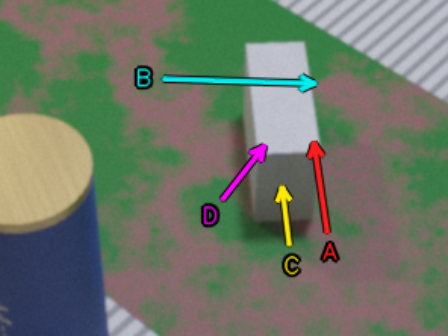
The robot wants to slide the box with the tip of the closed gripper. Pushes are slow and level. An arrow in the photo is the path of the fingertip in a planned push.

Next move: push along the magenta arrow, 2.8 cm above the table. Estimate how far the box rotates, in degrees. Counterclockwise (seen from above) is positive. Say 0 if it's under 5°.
10
